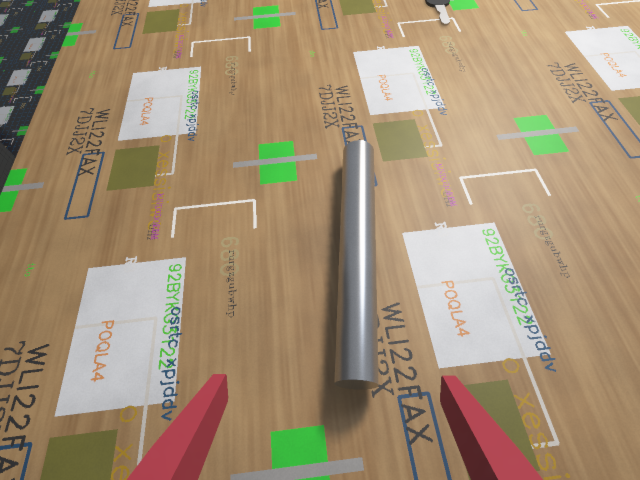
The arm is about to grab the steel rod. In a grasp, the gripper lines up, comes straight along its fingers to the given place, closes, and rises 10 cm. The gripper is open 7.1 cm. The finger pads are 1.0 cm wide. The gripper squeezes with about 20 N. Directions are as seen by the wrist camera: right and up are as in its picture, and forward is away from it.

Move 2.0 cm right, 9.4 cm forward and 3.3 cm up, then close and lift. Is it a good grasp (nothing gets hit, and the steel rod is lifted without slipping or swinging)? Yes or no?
Yes

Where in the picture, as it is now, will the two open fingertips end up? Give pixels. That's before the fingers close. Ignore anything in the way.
[300, 268] and [423, 268]

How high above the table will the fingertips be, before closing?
1.2 cm

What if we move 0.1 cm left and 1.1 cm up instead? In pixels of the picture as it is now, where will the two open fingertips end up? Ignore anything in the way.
[224, 352] and [437, 353]
